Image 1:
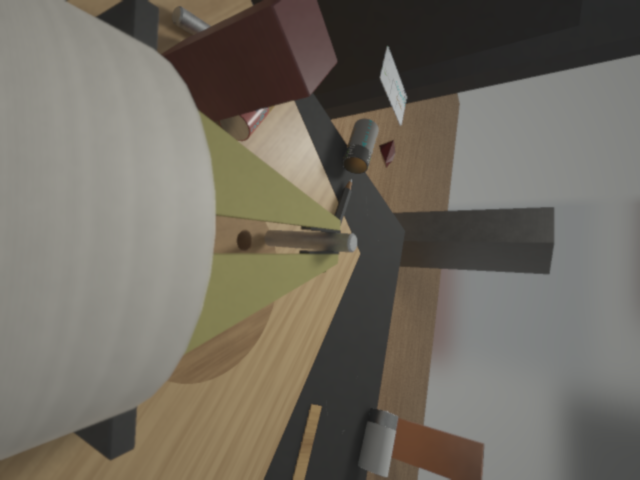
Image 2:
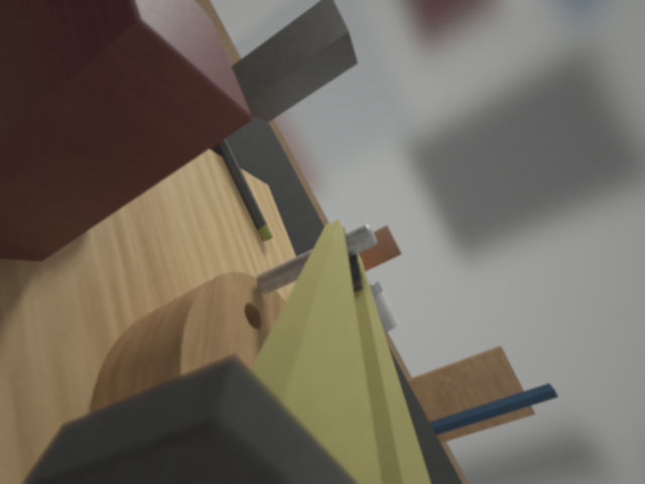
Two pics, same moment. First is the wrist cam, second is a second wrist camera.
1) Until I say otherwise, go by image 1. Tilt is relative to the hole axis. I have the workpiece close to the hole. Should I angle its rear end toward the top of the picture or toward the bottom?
Top

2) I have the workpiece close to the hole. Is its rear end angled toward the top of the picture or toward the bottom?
Bottom

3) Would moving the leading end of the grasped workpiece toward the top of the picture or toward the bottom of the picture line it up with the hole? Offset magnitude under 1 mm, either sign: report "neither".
down

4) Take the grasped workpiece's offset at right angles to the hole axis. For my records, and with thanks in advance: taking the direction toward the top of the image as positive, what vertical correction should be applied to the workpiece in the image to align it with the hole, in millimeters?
-1.6 mm

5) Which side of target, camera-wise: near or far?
Far.

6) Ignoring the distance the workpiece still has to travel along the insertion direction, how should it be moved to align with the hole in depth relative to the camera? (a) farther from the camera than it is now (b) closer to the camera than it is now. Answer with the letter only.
b
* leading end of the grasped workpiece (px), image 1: (268, 237)
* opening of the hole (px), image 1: (244, 240)
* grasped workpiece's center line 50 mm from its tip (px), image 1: (350, 243)
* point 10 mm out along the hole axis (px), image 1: (259, 240)
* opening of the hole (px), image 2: (253, 315)
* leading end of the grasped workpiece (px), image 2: (261, 284)
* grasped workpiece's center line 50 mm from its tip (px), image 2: (369, 235)
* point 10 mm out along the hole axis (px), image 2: (274, 305)
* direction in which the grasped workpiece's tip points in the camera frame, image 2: [-0.88, 0.41, 0.24]
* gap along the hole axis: 2.1 mm
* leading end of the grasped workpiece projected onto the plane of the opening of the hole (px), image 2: (257, 286)
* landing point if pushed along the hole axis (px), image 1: (265, 237)
